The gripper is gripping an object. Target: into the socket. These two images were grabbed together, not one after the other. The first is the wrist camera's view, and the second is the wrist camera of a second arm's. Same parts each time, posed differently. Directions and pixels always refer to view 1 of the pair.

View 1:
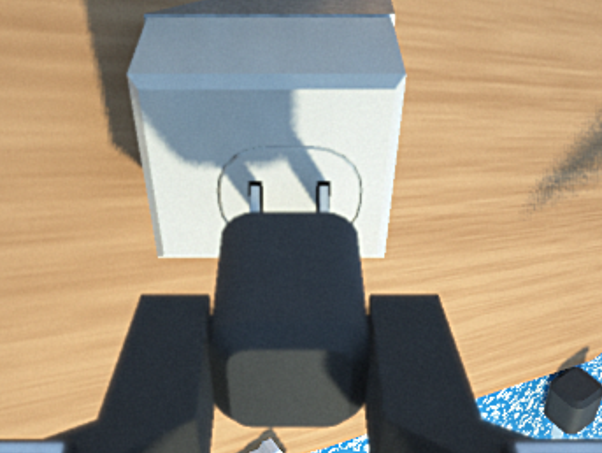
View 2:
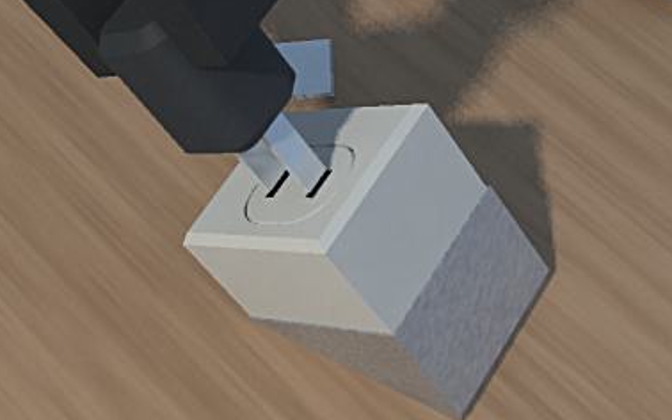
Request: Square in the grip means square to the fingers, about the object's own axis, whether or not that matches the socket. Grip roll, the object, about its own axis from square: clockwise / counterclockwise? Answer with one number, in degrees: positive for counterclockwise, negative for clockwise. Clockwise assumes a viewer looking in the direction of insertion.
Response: 0
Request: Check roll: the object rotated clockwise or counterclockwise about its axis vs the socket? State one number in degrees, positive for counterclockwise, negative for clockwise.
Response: 0
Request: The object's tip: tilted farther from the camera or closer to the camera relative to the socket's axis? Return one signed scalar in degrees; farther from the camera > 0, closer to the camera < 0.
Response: 0
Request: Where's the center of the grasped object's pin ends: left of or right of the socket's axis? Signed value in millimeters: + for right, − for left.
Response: 0.0
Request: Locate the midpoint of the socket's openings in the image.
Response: [289, 197]

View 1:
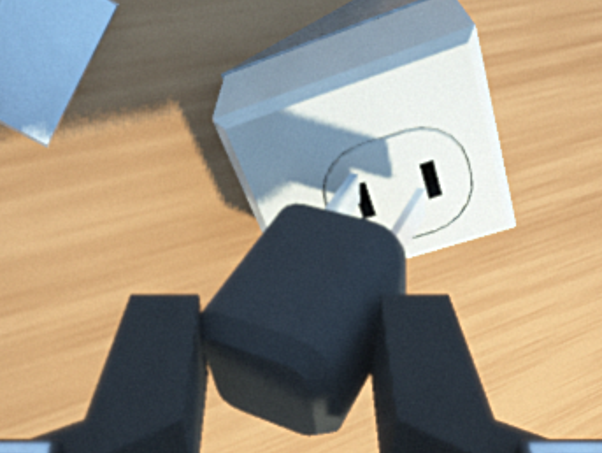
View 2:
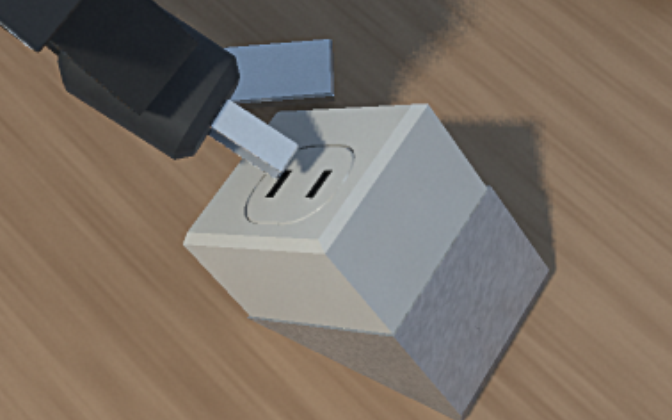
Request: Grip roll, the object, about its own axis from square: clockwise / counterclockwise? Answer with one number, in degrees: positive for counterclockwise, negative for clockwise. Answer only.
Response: +8
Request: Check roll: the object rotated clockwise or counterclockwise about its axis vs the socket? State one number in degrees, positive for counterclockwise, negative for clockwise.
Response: -16
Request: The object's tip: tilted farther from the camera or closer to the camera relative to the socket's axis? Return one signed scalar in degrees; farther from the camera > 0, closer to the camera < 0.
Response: -7
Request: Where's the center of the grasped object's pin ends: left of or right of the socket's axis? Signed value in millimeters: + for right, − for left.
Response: -1.7
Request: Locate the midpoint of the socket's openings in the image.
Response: [397, 190]

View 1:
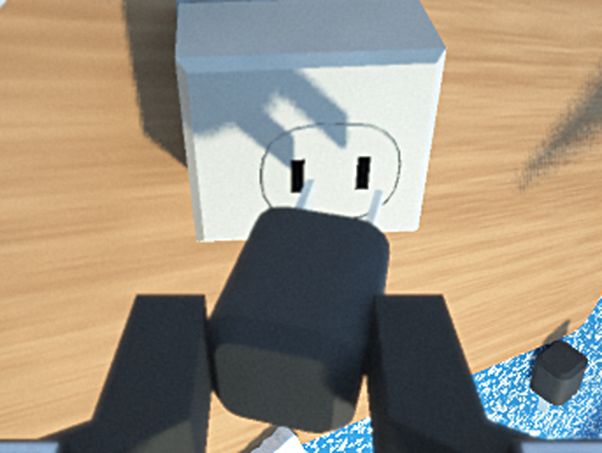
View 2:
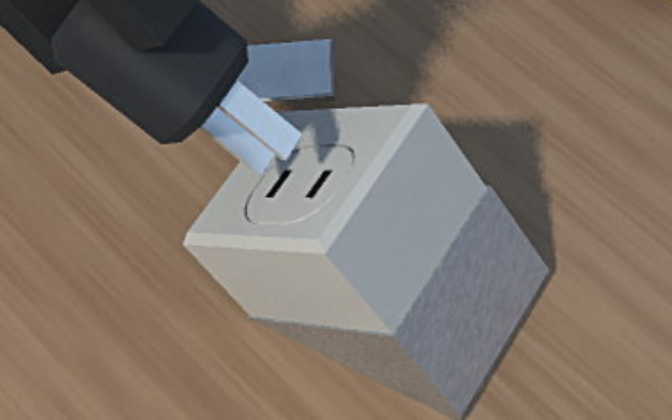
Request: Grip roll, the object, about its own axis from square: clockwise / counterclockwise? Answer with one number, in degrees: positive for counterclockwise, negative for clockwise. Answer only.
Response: 0
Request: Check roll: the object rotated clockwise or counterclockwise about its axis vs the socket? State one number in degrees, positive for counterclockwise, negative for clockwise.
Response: 0
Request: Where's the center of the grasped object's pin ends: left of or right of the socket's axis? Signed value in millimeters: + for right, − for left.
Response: +1.6
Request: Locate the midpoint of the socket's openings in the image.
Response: [330, 174]
